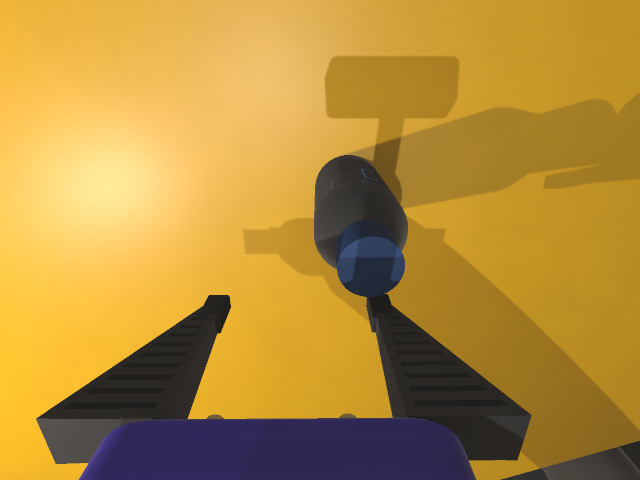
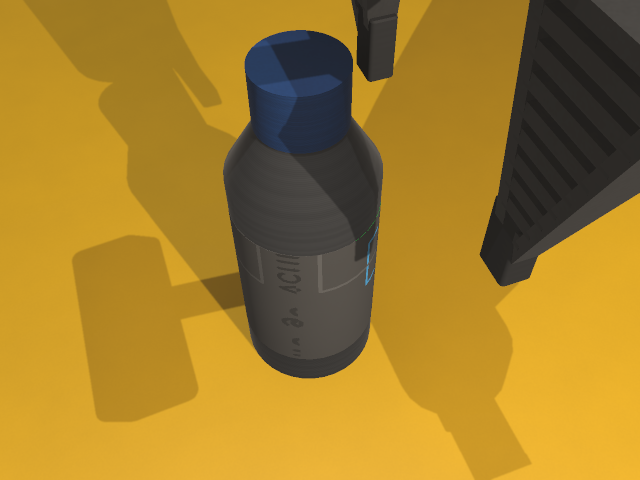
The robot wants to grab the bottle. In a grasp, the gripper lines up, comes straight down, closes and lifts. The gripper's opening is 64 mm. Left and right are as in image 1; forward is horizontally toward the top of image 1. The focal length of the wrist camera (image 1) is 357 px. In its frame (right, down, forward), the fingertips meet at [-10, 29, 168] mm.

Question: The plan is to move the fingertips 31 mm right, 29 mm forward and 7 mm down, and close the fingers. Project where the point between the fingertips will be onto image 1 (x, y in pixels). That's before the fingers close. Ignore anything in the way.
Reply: [365, 238]

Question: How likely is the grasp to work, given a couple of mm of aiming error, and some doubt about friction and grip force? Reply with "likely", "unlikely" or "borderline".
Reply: likely

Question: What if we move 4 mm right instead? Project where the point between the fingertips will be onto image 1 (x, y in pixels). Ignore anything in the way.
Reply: [307, 300]

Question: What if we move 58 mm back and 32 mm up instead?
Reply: [297, 448]

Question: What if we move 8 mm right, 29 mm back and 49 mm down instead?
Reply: [316, 297]

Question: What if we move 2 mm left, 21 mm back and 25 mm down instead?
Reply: [298, 308]
